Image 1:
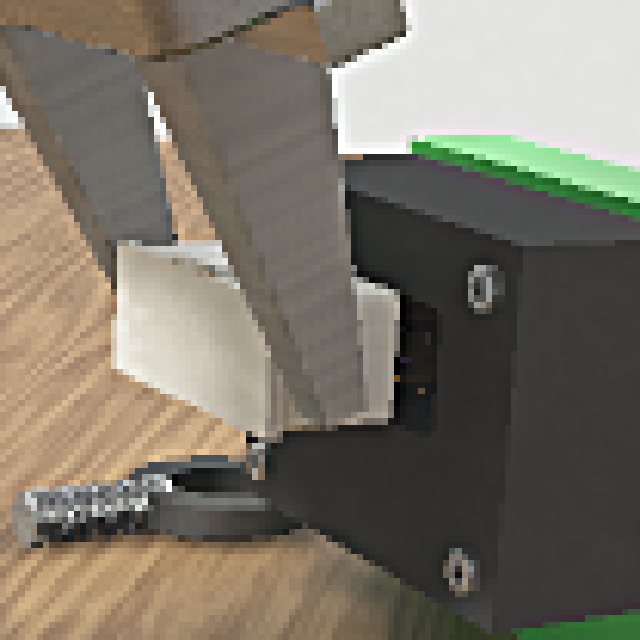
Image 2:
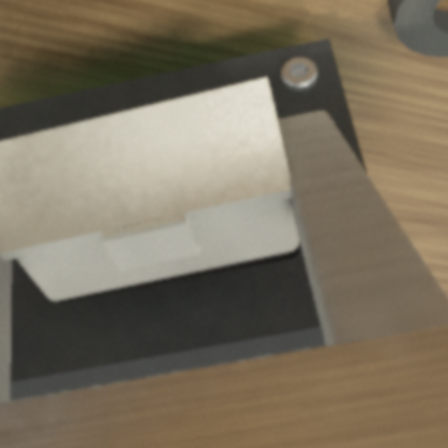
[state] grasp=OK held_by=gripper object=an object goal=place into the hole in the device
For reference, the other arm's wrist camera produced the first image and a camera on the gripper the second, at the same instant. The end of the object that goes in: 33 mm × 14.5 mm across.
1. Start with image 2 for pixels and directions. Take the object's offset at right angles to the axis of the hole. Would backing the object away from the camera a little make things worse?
No
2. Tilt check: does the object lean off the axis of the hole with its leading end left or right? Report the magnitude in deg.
right, 3°
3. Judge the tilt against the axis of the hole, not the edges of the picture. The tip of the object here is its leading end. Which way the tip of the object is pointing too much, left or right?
It points too much to the right.
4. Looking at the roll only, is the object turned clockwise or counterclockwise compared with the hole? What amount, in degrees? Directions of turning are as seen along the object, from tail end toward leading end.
0°
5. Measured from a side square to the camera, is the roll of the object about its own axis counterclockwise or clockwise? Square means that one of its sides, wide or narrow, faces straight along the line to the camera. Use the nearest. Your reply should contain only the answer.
clockwise
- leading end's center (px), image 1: (317, 327)
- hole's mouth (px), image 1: (360, 343)
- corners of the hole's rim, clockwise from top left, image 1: (294, 252), (441, 309), (432, 441), (289, 373)
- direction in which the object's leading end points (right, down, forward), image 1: [0.83, -0.15, 0.54]
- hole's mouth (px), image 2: (168, 230)
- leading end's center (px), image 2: (163, 225)
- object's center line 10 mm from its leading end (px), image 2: (146, 191)
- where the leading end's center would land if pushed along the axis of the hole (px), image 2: (170, 245)
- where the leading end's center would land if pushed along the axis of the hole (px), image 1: (361, 324)
